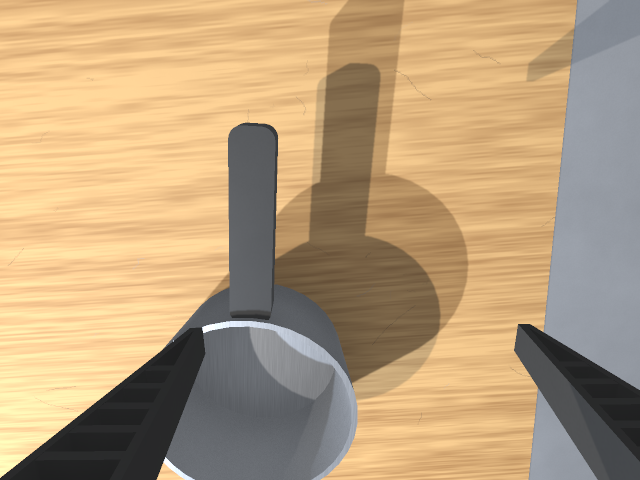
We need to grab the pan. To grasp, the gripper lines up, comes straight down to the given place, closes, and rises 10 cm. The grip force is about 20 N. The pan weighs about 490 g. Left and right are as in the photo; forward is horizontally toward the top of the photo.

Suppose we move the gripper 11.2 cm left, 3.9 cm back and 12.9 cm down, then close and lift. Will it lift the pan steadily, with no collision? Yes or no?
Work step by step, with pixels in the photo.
Open fingertips: (74, 278) and (227, 276)
Their height above the table: 2.8 cm
Way in: a finger hits the pan at (229, 309).
Answer: No

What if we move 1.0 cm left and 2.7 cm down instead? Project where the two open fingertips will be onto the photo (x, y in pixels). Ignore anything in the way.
(194, 298) and (455, 295)

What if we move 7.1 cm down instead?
(243, 252) and (450, 250)

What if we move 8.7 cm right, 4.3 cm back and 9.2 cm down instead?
(422, 315) and (599, 313)

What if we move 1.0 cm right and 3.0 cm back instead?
(242, 424) and (532, 421)

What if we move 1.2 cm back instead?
(207, 376) and (509, 373)

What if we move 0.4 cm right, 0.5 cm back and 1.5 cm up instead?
(208, 387) and (553, 383)

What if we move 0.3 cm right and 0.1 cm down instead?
(216, 338) and (526, 335)
